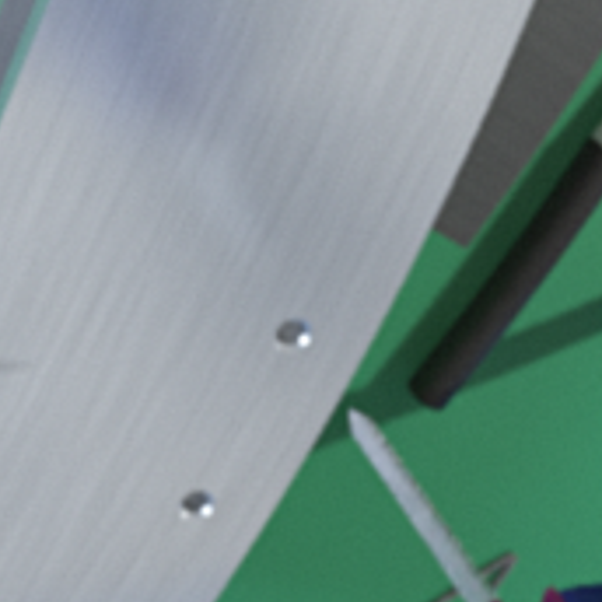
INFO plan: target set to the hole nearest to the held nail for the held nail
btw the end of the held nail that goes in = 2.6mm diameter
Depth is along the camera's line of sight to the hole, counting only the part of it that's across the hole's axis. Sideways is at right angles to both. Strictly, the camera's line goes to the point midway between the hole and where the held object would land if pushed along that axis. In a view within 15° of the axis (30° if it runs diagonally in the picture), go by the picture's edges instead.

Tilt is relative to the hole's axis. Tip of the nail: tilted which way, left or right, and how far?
2.7° to the left
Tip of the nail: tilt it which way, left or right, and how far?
2.7° to the right
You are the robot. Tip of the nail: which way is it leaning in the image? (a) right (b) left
b
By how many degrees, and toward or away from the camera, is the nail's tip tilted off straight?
3.9 degrees, away from the camera.
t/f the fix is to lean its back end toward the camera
false
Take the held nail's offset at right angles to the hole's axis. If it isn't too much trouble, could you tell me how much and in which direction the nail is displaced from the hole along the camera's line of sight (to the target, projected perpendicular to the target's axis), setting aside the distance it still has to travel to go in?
1.0 mm toward the camera
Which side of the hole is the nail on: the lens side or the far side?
the lens side
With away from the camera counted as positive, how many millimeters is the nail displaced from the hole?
-1.0 mm
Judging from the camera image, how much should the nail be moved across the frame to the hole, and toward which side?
1.6 mm toward the left
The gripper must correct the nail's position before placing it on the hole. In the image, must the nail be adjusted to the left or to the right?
To the left
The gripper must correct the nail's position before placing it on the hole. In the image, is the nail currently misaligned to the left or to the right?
To the right
